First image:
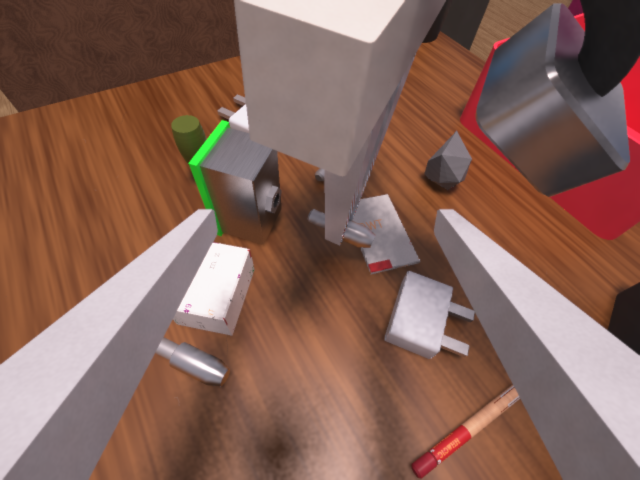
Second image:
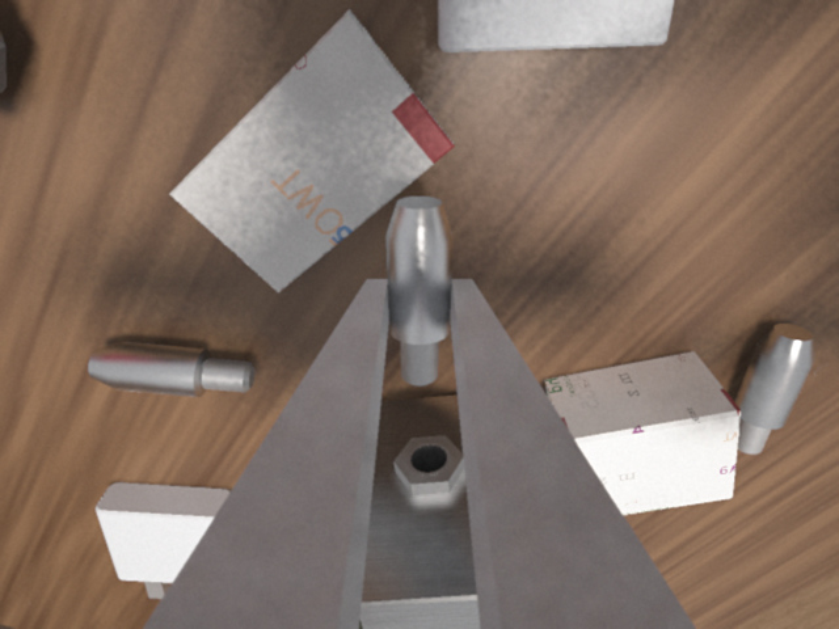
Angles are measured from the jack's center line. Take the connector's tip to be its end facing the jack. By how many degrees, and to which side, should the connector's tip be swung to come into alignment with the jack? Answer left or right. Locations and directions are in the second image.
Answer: 7 degrees, right
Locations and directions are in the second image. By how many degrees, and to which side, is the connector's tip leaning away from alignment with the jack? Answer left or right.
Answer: 7 degrees, left
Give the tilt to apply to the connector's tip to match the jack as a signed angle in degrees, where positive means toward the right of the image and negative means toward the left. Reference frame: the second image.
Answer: +7°
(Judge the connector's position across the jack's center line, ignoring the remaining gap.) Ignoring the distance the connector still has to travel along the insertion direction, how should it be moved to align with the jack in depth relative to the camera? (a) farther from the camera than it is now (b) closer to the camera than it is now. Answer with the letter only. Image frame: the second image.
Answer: b
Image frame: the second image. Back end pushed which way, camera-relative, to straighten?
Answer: Toward the camera.
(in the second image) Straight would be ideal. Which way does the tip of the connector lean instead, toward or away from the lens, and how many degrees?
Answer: Toward the lens, 2°
